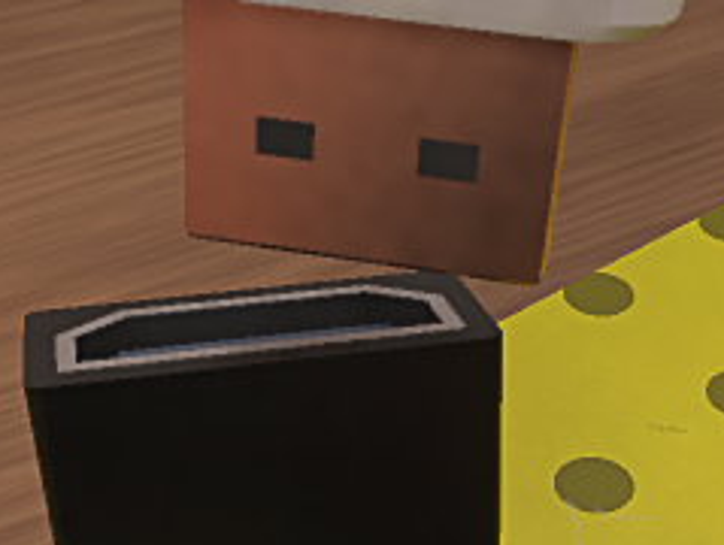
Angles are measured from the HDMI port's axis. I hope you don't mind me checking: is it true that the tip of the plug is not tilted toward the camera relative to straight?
Yes
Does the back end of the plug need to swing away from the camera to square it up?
Yes
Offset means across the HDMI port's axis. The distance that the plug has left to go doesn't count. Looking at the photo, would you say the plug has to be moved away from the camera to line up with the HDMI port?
No
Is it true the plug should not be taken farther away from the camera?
Yes
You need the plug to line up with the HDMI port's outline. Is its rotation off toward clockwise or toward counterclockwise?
It's off toward clockwise.
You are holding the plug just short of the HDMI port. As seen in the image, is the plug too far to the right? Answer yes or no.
Yes
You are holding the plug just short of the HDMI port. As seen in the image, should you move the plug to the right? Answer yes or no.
No
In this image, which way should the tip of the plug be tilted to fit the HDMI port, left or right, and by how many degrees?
Right, 6 degrees
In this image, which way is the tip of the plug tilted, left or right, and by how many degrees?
Left, 6 degrees
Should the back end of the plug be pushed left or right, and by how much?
Left, 6°
